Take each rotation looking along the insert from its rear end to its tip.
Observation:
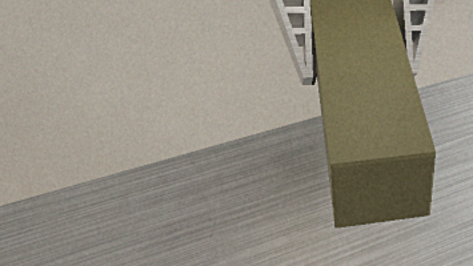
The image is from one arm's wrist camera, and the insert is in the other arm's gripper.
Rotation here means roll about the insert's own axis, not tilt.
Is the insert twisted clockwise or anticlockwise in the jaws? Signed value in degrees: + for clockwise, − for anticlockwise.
4.9
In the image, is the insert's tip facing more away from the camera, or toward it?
toward
